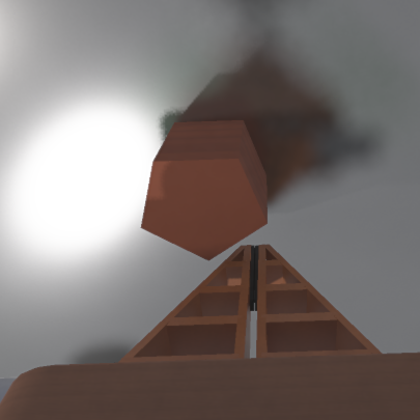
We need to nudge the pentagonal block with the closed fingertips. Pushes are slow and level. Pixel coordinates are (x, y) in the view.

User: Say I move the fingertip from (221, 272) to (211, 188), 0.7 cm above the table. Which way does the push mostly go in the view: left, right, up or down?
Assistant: up

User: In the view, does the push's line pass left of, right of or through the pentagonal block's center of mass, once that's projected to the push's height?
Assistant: Through it

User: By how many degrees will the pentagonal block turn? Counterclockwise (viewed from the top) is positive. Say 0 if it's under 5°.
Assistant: 0
